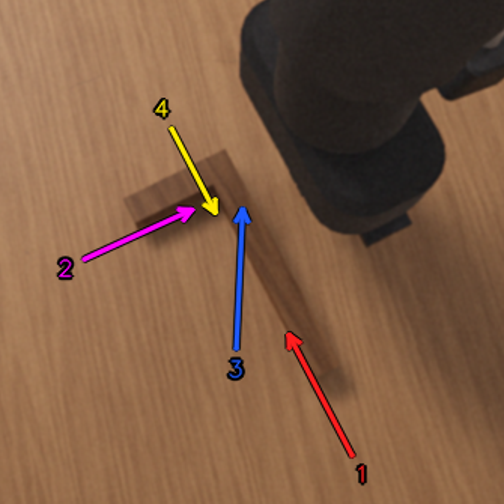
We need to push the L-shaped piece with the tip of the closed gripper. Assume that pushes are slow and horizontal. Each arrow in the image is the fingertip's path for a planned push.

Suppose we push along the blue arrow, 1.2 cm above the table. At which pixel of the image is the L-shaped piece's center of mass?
(241, 244)

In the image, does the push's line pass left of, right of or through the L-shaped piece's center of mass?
Through it

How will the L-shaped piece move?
It slides along with almost no turn.
